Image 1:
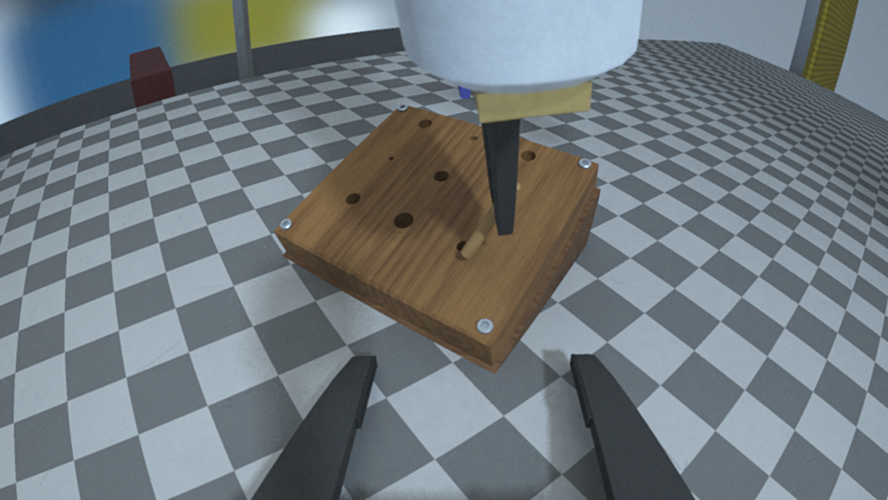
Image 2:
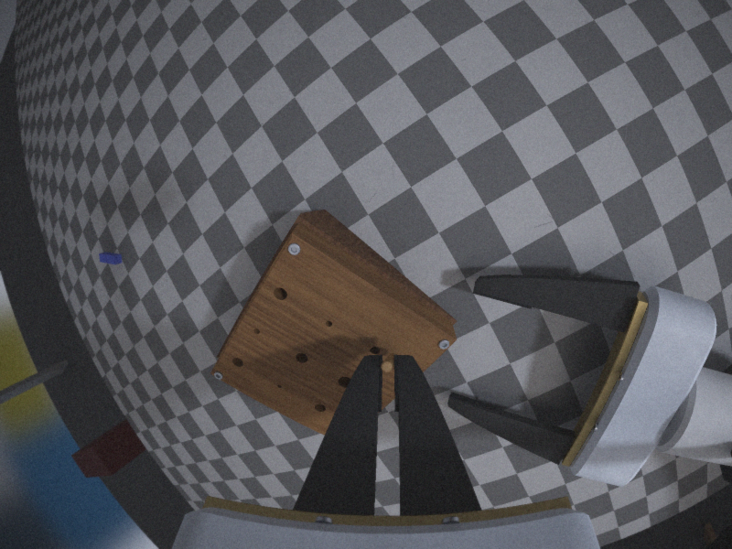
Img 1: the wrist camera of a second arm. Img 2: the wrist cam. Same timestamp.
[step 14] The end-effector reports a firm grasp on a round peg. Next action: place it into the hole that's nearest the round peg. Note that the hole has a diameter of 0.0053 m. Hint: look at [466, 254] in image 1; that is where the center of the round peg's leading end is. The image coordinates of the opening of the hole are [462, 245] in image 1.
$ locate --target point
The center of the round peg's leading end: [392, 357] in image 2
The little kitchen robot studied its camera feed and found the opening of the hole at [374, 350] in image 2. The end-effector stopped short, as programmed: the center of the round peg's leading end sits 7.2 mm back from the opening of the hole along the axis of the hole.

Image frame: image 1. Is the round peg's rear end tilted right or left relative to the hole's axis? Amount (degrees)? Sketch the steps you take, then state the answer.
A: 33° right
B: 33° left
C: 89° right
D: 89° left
Tip at [466, 254]
20 mm back along its center line: [490, 219]
If it were straight, that would be at [460, 221]
The difference has a component of 30.3 px right
At about 2.8 px/mm, that's 30.3 / 2.8 = 10.8 mm
Its rear end leans asin(10.8 / 20) = 33° that way, so its tip points left
=> A
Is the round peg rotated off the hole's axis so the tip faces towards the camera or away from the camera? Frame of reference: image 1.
Towards
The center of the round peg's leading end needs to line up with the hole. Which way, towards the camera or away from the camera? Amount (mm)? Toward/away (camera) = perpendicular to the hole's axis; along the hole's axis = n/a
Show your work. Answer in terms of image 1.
Image 1: tip at [466, 254], hole at [462, 245]
Image 2: tip at [392, 357], hole at [374, 350]
Let g be the gap along the axis, d the offset away from image 1's camera, and s the offset to the right in image 1
s ≈ 0.8 mm
In image 1 it looks -3.6 mm out along the axis: 0.61 g + 0.79 d = -3.6
In image 2 it looks 10.0 mm across the axis (right is positive): -1.0 d - 0.09 s = 10.0
Solving: g = 7.1 mm, d = -10.1 mm
=> Away, 10.1 mm
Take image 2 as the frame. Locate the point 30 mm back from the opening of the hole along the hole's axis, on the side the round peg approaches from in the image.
[373, 387]
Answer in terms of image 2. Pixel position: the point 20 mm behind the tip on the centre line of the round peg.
[389, 361]
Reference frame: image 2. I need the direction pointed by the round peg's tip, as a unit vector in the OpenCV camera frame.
[0.15, 0.12, 0.98]
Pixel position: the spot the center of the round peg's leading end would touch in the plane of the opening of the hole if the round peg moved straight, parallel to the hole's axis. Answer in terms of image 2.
[392, 349]
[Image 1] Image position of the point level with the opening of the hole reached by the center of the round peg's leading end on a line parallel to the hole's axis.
[467, 265]
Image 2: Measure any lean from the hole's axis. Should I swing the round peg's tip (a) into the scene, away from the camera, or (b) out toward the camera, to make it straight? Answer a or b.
b
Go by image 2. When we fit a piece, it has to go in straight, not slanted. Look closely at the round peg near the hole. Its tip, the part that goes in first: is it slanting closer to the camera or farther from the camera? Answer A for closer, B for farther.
B
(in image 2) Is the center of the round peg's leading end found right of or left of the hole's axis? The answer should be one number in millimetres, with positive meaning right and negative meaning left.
10.0
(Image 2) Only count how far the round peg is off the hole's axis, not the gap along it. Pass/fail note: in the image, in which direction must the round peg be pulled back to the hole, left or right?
Left
